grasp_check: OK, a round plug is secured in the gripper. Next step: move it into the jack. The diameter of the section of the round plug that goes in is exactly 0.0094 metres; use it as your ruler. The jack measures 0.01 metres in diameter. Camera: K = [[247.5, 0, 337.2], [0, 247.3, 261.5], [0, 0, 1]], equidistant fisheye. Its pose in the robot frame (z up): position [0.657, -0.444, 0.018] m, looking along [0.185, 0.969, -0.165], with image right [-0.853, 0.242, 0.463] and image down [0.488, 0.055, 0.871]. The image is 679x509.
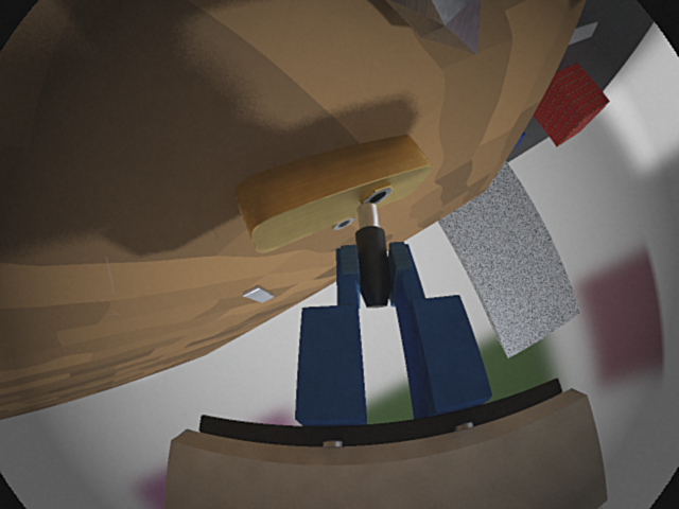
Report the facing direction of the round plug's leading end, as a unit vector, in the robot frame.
[-0.37, 0.22, -0.90]

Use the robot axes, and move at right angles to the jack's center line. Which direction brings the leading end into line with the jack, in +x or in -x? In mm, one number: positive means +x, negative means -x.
-6.5

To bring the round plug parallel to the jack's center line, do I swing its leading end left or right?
Left

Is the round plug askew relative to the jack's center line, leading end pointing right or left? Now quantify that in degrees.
Right, 20.6°

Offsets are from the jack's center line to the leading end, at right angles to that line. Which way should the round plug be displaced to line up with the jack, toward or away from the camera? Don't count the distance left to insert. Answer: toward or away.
away

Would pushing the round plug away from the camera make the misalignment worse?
No

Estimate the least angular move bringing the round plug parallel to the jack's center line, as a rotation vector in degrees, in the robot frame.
[-13, -22, 0]

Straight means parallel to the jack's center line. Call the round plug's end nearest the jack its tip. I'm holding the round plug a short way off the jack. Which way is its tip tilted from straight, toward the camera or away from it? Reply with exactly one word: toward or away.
away

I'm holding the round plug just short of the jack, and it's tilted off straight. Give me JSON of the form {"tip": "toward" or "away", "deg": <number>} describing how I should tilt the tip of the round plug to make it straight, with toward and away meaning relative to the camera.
{"tip": "toward", "deg": 15.1}

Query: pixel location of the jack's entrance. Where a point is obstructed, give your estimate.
(377, 197)

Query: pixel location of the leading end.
(366, 205)

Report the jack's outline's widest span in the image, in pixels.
21 px

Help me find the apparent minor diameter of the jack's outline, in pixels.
6 px

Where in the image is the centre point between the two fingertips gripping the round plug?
(372, 263)

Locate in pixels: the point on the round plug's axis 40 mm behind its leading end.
(375, 291)

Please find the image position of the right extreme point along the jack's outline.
(386, 192)

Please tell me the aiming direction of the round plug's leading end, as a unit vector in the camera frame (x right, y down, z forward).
[-0.05, -0.95, 0.30]

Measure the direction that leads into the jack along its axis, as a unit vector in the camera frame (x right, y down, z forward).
[-0.46, -0.87, 0.16]

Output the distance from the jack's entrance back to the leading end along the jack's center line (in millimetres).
1.5 mm

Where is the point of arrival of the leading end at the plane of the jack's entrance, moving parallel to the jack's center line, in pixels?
(365, 202)
